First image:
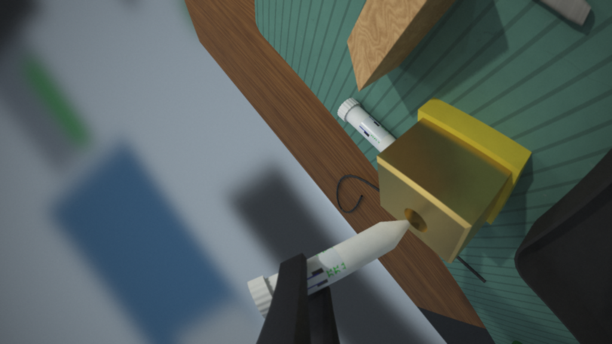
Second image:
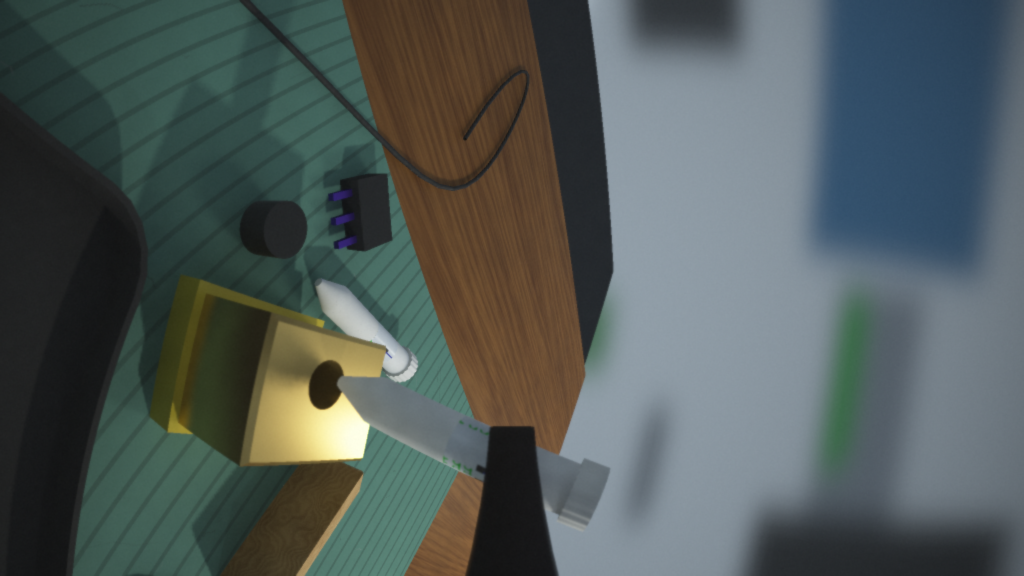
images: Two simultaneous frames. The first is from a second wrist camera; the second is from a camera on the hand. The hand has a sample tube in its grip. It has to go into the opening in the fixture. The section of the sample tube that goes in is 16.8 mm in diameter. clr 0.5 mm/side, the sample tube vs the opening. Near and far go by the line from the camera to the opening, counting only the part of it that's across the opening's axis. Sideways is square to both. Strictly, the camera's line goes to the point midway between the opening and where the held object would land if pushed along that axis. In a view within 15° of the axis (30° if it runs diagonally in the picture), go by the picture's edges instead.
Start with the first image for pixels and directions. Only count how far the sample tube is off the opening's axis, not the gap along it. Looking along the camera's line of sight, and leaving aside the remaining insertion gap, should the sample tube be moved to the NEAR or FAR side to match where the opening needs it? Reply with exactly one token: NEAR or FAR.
NEAR

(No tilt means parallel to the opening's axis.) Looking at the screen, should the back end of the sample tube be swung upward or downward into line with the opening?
downward

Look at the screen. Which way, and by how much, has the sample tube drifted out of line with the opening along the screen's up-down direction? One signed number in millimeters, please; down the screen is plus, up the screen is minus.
-2.2 mm

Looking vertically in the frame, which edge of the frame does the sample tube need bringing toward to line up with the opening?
The bottom edge

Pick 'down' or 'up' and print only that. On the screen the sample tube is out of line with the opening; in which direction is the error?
up
